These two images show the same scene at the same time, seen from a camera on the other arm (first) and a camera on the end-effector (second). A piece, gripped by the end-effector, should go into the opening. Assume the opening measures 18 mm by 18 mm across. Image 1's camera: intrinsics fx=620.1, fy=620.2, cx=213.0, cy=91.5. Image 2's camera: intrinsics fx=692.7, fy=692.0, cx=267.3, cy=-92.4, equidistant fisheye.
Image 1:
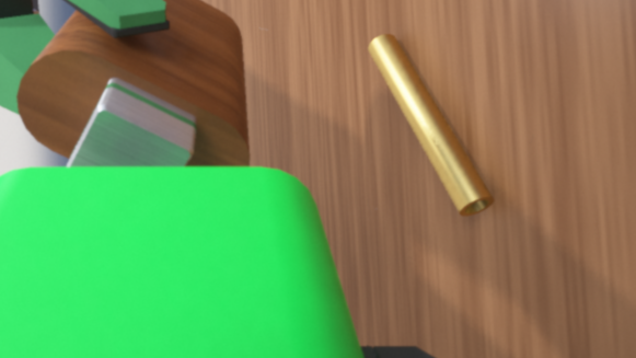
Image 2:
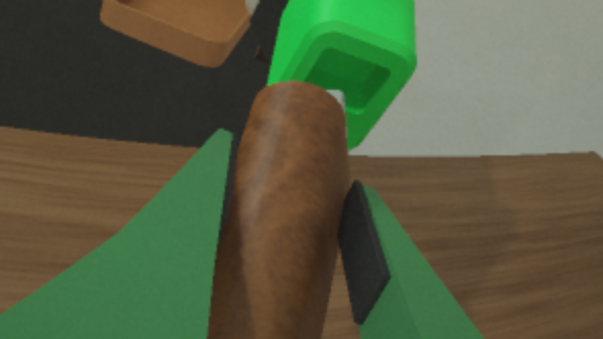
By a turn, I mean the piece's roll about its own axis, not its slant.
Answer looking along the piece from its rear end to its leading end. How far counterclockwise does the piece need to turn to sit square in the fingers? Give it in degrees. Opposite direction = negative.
-28

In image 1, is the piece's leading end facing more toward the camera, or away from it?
Toward

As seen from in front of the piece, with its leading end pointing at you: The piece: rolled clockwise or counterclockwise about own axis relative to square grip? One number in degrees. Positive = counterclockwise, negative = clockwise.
-28
